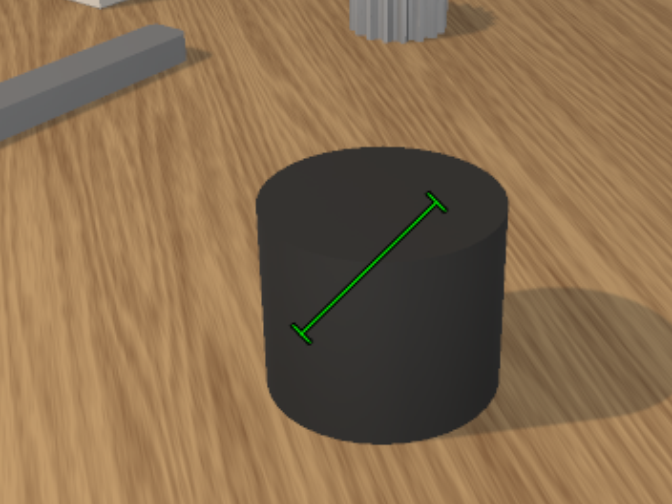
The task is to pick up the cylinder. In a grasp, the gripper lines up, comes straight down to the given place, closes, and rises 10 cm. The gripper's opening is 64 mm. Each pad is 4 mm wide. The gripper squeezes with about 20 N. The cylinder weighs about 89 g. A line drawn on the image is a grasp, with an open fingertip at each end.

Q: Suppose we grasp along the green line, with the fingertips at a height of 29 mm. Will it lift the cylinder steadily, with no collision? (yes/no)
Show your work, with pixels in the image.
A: Open fingertips: [301, 333] and [436, 202]
Way in: clear.
The fingers overlap it by 16 mm from their tips.
Width at the pads: 52 mm
Once gripped, the pads press on it head-on.
Weight: about 89 g
Center of mass: [383, 289], 2 mm horizontally from the middle of where it's gripped
The pads can hold that.
Answer: yes
